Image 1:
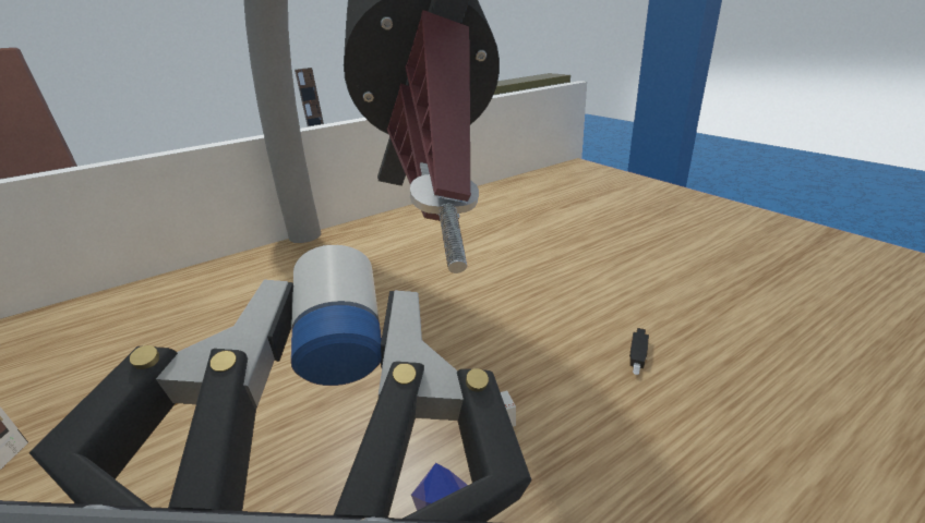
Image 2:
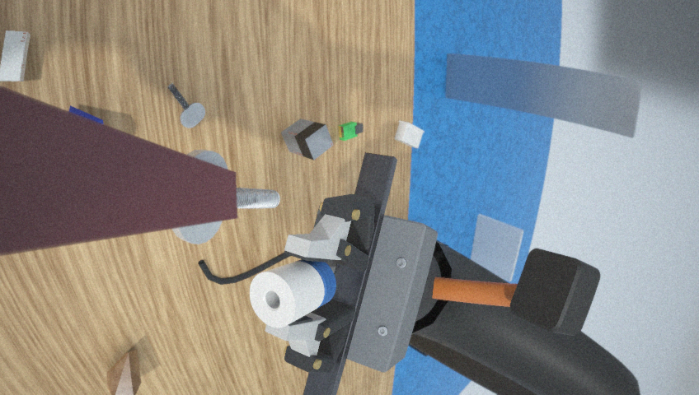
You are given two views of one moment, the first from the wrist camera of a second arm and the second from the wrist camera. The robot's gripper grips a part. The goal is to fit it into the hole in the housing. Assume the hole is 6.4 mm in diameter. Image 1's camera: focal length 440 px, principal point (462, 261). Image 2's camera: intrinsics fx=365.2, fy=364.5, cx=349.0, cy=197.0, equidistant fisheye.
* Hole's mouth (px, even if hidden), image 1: (333, 272)
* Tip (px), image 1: (457, 267)
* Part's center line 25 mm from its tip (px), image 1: (447, 209)
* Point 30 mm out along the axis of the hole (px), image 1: (330, 203)
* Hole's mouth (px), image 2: (271, 300)
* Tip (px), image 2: (272, 199)
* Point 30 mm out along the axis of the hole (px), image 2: (205, 328)
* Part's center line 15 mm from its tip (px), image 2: (243, 198)
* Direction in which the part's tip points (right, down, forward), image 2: [0.38, 0.02, 0.93]
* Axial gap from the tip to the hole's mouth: 0.0 cm
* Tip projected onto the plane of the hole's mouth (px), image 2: (273, 198)
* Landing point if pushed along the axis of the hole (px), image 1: (458, 268)
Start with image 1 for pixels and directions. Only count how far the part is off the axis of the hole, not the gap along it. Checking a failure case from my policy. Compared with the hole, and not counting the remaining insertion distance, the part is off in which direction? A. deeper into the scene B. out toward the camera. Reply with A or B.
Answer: A
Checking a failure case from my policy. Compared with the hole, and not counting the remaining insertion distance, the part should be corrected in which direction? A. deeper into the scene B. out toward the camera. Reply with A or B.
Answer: B
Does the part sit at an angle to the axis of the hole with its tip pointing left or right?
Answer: Left
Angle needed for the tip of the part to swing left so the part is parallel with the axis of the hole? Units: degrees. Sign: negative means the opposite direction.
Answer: -5
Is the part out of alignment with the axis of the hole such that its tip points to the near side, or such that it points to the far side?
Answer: Far side
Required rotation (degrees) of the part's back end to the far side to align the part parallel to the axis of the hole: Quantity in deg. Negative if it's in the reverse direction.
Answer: +3
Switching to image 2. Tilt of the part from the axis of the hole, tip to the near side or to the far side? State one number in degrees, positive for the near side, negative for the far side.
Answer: -6
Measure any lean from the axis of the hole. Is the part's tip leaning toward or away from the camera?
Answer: It's leaning away from the camera.
